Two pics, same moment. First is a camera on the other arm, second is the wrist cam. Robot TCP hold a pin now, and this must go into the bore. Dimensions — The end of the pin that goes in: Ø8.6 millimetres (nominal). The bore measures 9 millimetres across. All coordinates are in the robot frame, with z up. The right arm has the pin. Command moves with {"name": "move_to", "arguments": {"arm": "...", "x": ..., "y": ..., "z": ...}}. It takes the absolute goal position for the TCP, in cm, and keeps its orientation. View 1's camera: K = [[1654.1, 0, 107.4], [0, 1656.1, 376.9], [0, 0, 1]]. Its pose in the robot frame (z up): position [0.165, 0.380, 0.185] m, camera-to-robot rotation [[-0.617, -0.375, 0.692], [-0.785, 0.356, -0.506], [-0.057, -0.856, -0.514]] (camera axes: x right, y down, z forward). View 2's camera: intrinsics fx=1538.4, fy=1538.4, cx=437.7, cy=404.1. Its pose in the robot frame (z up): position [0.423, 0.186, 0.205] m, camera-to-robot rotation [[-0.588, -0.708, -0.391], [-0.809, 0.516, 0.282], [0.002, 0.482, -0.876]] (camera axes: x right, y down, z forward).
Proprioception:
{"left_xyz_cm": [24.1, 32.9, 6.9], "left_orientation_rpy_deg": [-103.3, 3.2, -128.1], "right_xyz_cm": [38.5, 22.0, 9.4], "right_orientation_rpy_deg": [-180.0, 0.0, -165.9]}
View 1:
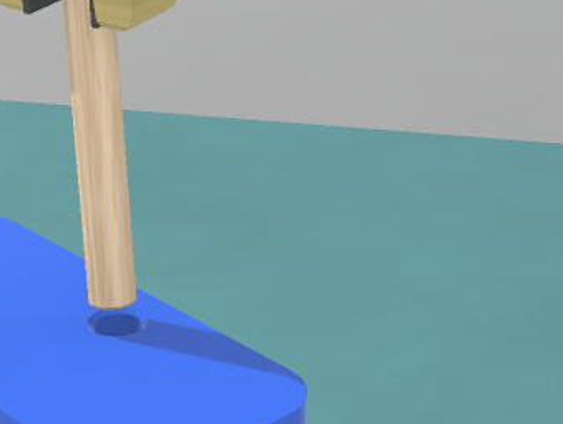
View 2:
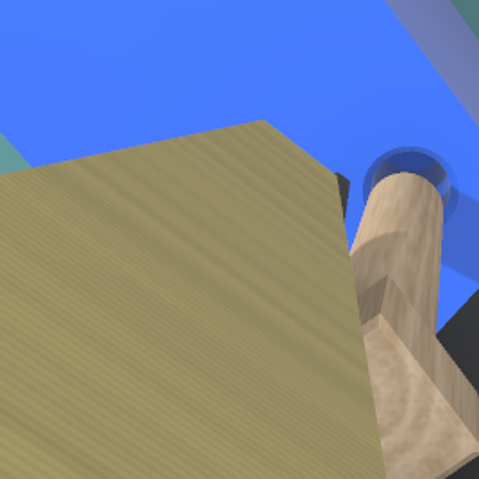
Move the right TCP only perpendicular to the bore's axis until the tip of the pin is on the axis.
{"name": "move_to", "arguments": {"arm": "right", "x": 38.5, "y": 21.9, "z": 9.4}}

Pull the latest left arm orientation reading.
[-103.3, 3.2, -128.1]
